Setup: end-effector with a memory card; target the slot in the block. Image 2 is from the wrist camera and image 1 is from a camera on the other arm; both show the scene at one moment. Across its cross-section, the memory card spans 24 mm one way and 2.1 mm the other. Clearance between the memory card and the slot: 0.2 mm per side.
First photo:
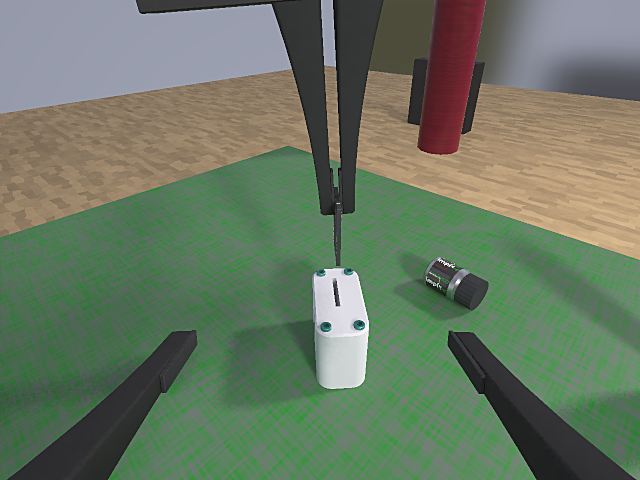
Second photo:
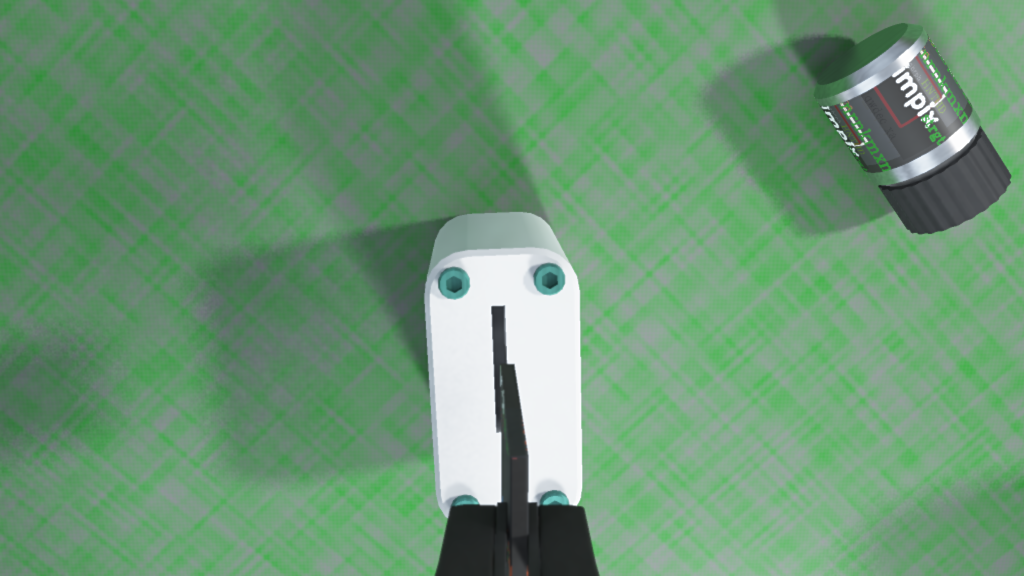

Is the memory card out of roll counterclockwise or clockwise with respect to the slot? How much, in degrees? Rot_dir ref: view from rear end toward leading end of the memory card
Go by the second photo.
clockwise, 2°
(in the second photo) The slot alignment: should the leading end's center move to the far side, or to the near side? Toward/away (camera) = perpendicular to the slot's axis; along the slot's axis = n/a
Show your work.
The second photo: leading end at (507, 438), slot at (500, 370)
The first photo: leading end at (336, 252), slot at (336, 291)
Let g be the gap along the axis, d the offset away from the second photo's camera, and s the offset to the right in the second photo
s ≈ 0.0 mm
In the second photo it looks 10.3 mm out along the axis: 0.33 g + 0.94 d = 10.3
In the first photo it looks 20.3 mm out along the axis: 0.76 g - 0.65 d + 0.1 s = 20.3
Solving: g = 27.8 mm, d = 1.2 mm
So: near side
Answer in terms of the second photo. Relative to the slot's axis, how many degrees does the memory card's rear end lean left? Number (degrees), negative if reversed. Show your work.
Leading end at (507, 438)
30 mm back along its center line: (518, 543)
If it were straight, that would be at (518, 543)
The difference has a component of 0.0 px left
At about 8.56 px/mm, that's 0.0 / 8.56 = 0.0 mm
Its rear end leans asin(0.0 / 30) = 0° that way
So: 0
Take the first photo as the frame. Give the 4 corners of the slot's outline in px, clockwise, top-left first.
(331, 278), (336, 277), (340, 306), (335, 306)
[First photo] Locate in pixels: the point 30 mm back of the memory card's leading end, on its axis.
(337, 201)
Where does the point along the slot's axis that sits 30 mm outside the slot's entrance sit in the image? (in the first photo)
(336, 247)
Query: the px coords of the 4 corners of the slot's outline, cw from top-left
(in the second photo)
(490, 305), (505, 305), (509, 432), (495, 432)
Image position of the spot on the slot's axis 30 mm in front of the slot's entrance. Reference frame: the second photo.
(507, 437)
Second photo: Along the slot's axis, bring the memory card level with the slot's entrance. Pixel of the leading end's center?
(501, 375)
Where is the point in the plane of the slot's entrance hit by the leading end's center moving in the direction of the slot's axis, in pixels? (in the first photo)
(336, 292)
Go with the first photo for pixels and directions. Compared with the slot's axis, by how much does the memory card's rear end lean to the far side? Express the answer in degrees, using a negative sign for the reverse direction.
0
